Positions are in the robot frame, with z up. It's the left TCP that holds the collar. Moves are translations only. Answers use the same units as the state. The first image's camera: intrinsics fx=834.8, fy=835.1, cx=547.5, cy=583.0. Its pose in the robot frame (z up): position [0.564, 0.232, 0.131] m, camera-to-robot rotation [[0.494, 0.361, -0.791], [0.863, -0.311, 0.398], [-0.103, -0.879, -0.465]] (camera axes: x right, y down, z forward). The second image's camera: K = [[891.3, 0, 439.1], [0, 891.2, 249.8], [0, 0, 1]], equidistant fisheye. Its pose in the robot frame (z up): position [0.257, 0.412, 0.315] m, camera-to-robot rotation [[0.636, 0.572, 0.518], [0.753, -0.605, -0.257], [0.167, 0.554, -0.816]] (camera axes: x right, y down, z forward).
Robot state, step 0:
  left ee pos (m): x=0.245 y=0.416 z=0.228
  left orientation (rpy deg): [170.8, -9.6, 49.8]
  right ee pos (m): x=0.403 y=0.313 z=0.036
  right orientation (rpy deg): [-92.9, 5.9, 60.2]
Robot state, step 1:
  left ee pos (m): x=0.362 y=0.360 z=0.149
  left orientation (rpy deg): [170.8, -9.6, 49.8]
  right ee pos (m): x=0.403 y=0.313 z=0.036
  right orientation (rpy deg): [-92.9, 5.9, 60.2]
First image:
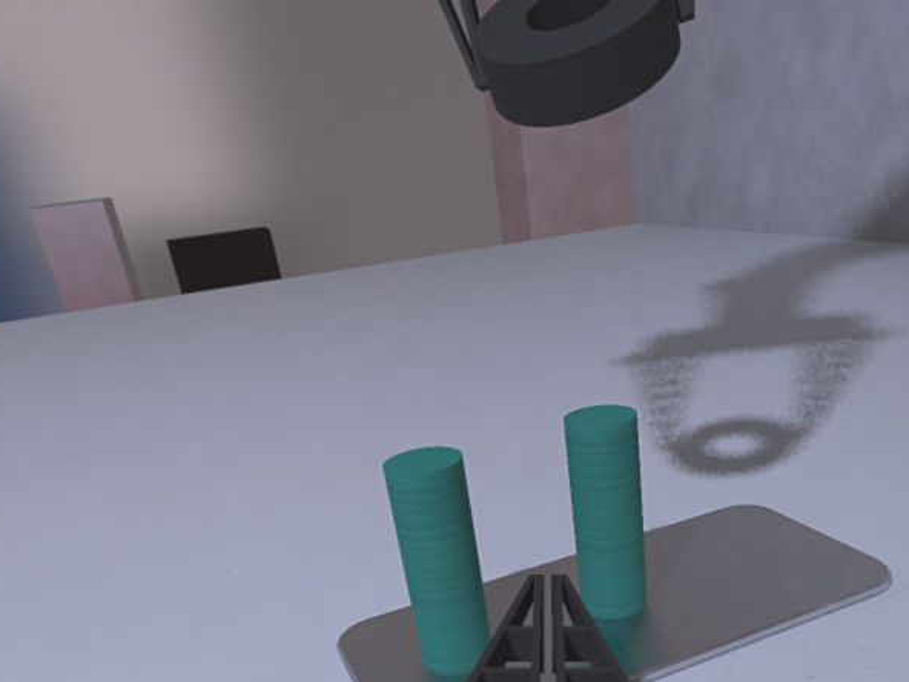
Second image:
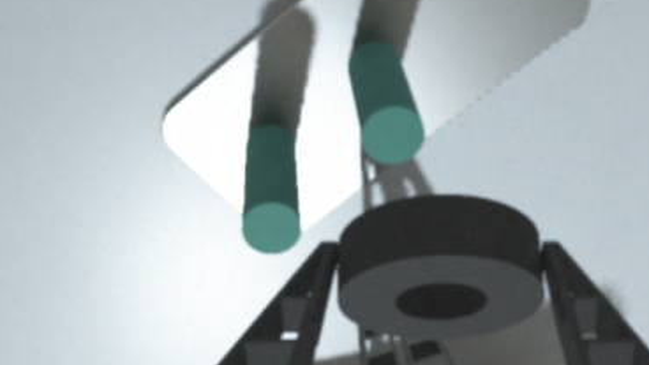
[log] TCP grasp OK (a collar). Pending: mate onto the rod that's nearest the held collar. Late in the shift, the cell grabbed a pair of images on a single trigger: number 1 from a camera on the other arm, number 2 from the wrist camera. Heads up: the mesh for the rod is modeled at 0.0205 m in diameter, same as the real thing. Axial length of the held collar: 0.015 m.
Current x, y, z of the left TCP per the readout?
x=0.362 y=0.360 z=0.149
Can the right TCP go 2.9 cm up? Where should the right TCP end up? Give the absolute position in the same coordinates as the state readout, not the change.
x=0.403 y=0.313 z=0.065
